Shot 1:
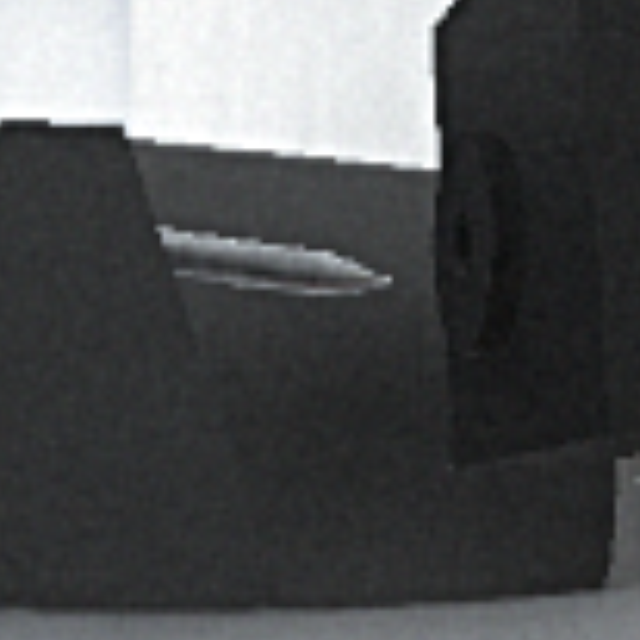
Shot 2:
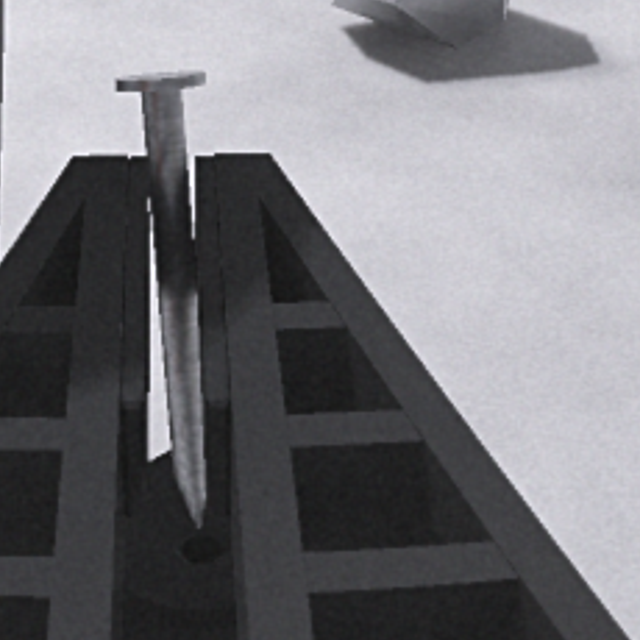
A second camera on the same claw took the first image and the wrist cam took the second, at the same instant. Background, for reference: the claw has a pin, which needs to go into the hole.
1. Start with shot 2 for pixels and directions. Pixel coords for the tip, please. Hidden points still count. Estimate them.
x=198, y=527

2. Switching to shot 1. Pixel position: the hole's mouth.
x=460, y=243

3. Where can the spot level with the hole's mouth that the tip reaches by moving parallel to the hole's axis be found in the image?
x=475, y=280

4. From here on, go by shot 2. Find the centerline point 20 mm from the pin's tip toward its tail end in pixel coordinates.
x=179, y=310

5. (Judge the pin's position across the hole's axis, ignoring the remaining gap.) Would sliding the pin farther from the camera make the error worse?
No

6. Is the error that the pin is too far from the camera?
No

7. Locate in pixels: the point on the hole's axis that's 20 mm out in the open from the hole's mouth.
x=200, y=375

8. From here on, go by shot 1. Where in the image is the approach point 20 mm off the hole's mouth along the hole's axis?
x=213, y=245

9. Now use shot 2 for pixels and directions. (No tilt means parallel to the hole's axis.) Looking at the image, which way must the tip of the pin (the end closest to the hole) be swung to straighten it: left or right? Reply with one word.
left

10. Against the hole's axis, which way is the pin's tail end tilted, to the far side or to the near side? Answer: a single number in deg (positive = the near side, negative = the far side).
-21

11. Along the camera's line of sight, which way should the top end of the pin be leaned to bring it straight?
Toward the camera

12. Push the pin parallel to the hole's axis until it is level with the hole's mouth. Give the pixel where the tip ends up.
x=198, y=580

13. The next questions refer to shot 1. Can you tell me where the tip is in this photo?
x=390, y=282

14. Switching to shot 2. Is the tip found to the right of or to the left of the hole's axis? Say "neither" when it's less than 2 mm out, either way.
neither

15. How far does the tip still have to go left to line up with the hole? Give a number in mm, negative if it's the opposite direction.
-0.3

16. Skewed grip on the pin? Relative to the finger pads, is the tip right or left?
Right

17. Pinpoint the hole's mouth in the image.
x=201, y=544

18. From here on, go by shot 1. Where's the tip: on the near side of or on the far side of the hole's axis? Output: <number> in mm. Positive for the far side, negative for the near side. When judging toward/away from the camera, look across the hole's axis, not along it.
-4.0

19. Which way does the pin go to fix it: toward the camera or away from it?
Away from the camera, 4.0 mm.
